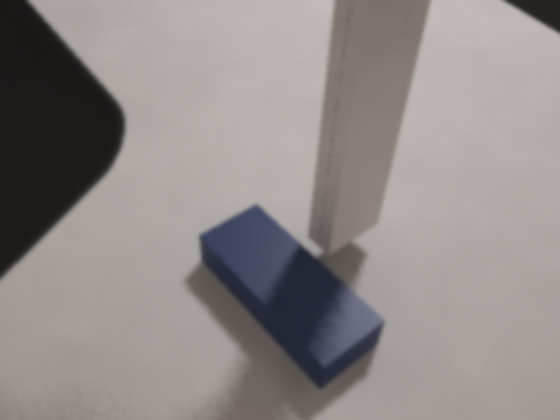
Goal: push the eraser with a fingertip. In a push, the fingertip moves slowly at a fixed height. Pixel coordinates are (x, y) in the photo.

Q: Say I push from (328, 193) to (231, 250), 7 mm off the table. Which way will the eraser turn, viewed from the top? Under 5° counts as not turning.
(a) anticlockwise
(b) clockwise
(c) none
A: a
